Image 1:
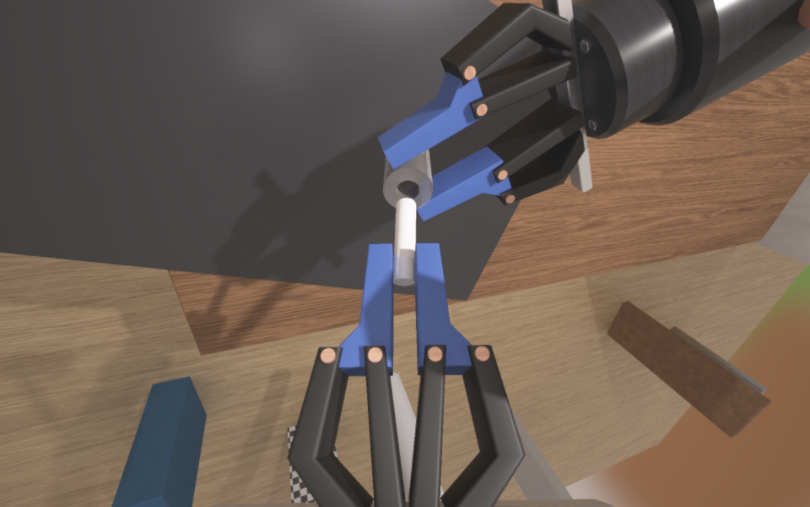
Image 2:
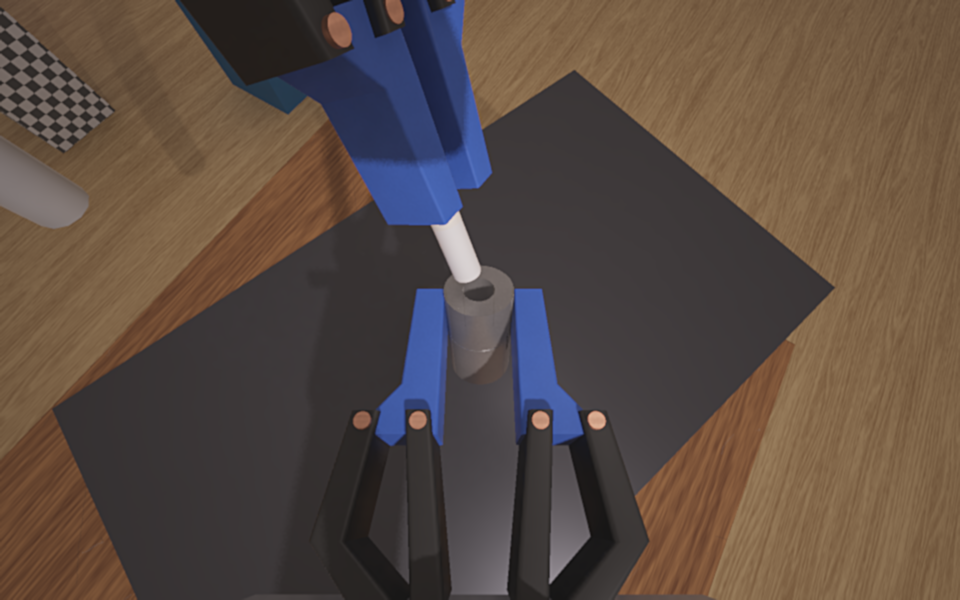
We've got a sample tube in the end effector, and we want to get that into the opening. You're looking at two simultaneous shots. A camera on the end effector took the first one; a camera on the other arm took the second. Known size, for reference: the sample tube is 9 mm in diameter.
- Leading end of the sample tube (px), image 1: [406, 203]
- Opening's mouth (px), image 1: [408, 190]
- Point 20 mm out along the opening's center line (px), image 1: [408, 217]
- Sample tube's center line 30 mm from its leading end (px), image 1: [404, 263]
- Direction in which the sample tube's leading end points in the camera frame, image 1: [0.03, -0.91, 0.42]
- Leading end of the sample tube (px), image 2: [468, 275]
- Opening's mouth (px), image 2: [478, 289]
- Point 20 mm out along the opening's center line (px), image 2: [477, 241]
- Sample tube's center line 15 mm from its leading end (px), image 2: [451, 235]
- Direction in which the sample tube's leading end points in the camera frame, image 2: [0.32, 0.76, 0.56]
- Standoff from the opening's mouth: 4.1 mm
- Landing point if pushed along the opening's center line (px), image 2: [468, 284]
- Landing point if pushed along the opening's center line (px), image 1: [406, 197]
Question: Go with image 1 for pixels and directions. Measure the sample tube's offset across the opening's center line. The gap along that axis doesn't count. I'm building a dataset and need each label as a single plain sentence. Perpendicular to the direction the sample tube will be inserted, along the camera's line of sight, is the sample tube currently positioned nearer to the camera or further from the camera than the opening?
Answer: It is positioned further from the camera.
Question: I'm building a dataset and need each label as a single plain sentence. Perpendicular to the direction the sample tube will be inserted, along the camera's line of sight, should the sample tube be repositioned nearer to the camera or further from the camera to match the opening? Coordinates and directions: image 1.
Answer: It should be repositioned nearer to the camera.
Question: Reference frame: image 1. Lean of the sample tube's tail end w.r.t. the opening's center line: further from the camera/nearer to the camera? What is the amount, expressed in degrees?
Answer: Further, 21°
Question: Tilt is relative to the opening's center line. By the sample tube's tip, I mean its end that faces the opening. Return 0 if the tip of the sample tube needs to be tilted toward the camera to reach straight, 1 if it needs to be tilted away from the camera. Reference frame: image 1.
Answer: 1
